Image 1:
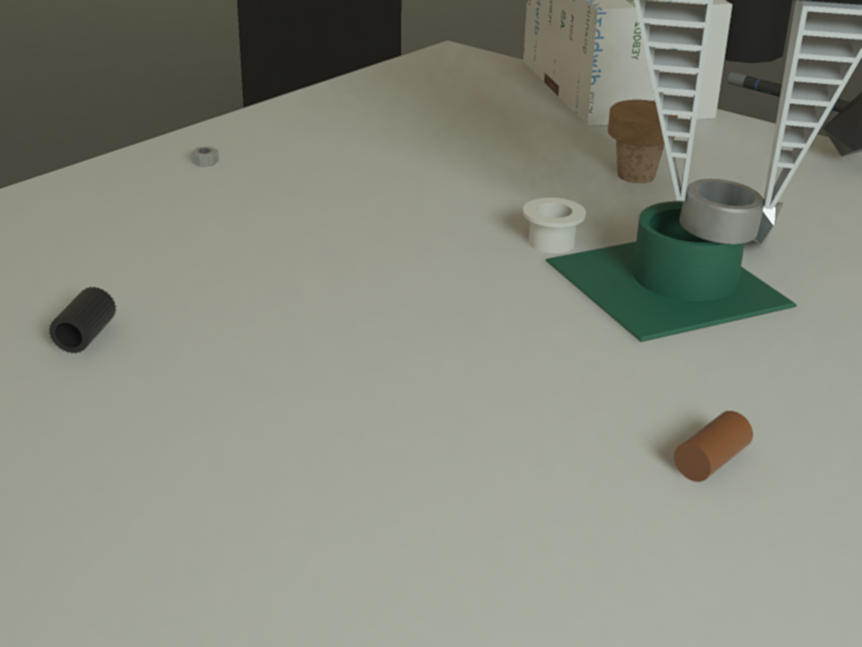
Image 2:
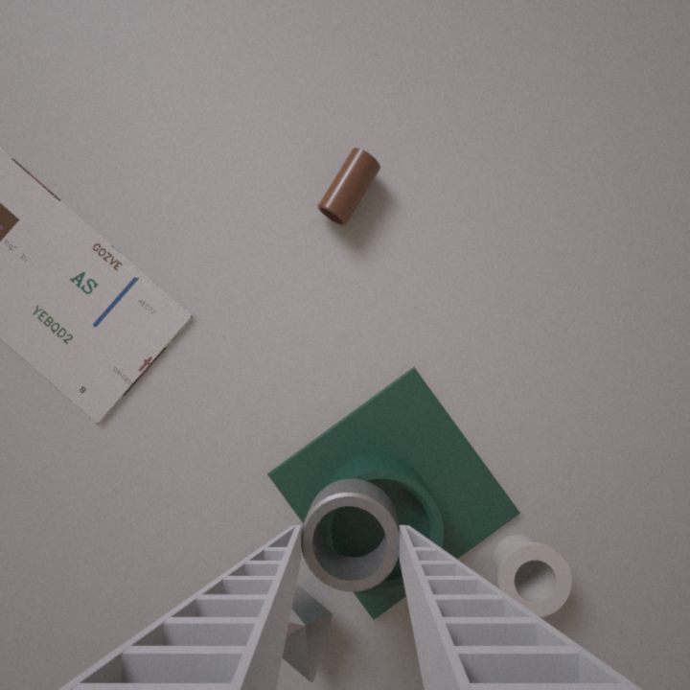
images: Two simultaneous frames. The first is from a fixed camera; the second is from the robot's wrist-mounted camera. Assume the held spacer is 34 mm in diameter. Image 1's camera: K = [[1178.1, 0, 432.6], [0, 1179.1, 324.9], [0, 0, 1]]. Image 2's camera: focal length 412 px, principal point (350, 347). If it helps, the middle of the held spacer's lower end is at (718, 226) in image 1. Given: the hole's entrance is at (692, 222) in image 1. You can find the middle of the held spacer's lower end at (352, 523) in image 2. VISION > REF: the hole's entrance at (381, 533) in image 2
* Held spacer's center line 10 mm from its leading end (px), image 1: (723, 205)
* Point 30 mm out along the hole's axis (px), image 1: (701, 159)
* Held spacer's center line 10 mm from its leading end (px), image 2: (350, 535)
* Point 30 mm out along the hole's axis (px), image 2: (388, 578)
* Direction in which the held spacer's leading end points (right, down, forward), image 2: [0.07, 0.00, 1.00]
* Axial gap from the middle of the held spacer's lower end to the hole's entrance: 1 mm
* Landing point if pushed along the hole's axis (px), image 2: (352, 522)
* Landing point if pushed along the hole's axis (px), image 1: (717, 229)
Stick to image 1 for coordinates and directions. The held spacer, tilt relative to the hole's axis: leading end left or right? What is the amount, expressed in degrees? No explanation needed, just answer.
4° left
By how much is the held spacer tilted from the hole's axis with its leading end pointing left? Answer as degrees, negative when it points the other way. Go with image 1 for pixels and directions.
4
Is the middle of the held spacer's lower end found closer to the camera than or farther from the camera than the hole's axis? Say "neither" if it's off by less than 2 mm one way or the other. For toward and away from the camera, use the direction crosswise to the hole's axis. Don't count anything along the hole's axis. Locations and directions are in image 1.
Closer
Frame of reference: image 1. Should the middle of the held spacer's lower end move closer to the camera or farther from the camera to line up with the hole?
Farther
